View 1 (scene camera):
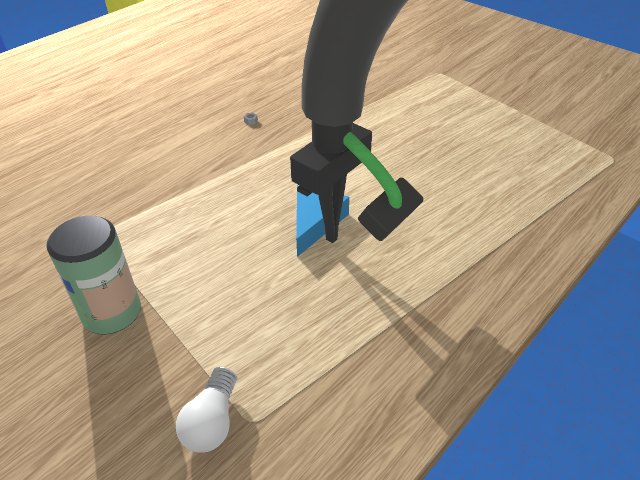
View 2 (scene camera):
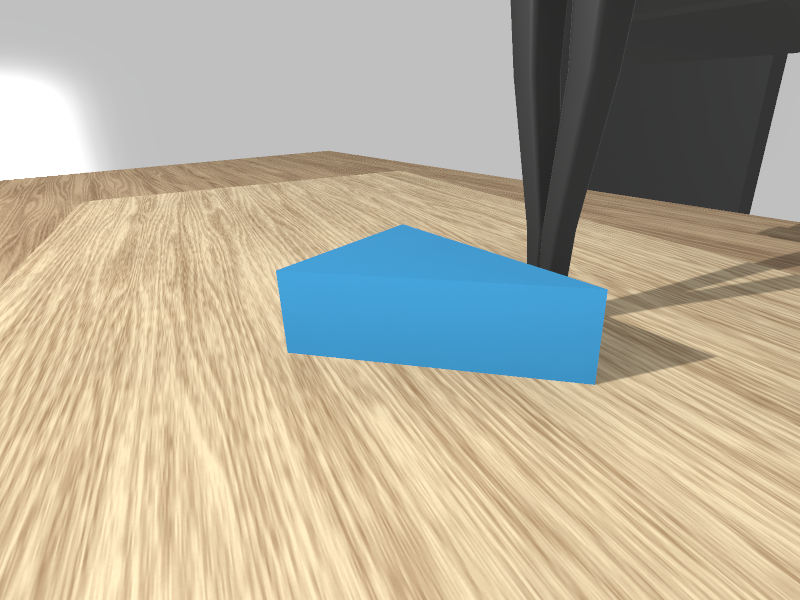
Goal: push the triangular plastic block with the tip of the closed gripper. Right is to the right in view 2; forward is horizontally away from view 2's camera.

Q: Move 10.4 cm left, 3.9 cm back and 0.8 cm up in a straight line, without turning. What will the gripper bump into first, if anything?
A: The triangular plastic block
